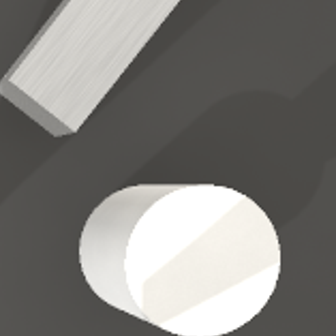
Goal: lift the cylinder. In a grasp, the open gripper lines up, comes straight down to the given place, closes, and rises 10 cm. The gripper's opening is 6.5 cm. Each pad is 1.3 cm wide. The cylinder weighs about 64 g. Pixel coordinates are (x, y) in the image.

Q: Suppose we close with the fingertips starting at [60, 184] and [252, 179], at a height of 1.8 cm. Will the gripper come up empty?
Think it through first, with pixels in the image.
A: Way in: clear.
The fingers overlap it by 2.2 cm from their tips.
They only catch its edge, so the first finger pushes it aside.
Answer: Yes
